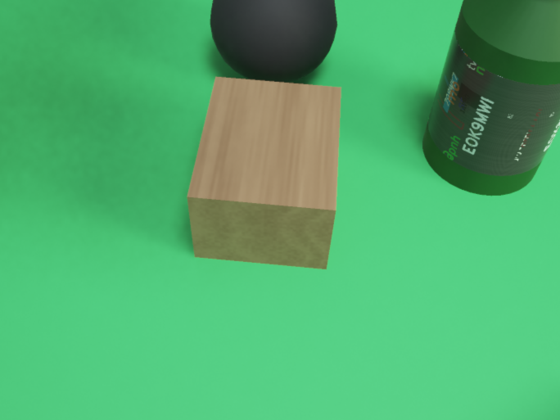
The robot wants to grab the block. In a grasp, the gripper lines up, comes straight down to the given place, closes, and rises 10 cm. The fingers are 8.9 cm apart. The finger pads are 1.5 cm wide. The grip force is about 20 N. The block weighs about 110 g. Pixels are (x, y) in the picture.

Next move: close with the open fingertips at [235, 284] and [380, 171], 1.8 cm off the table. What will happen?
It slips out as the fingers close.
